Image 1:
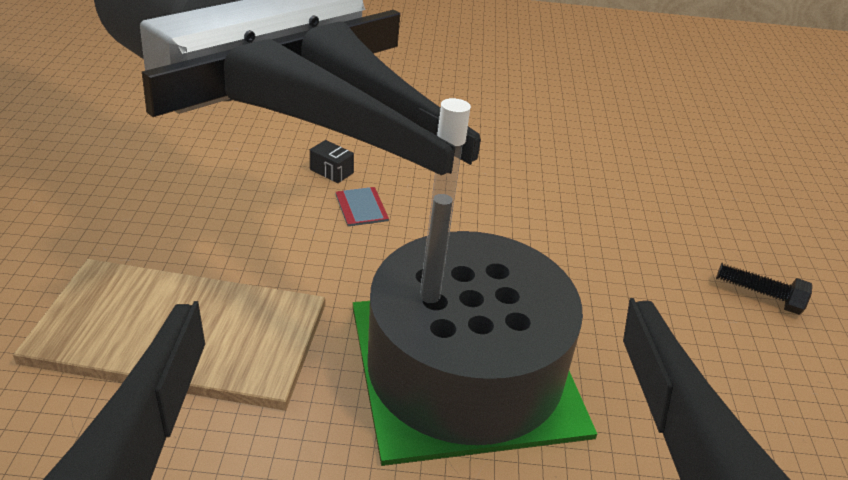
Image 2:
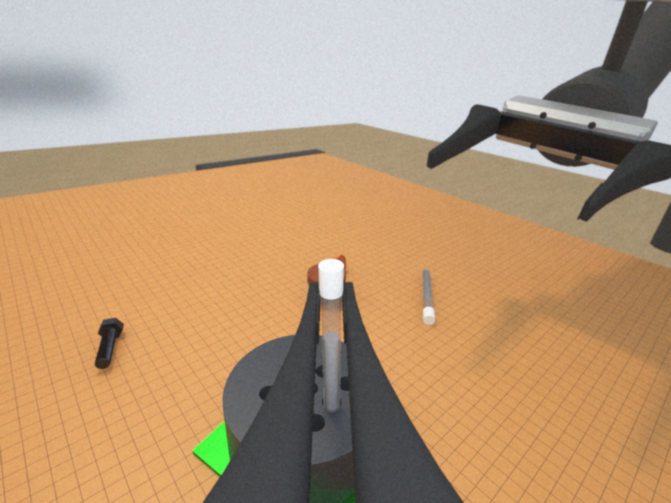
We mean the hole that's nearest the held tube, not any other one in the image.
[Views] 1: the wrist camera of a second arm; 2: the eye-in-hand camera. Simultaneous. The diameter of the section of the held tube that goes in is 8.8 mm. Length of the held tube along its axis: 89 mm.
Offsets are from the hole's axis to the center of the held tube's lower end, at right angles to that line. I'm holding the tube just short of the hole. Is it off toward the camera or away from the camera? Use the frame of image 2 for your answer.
It's off toward the camera.
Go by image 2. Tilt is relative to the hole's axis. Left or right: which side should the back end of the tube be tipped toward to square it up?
Right
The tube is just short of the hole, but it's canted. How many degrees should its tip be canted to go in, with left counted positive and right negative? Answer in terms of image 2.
+3°
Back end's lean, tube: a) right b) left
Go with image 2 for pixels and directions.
b
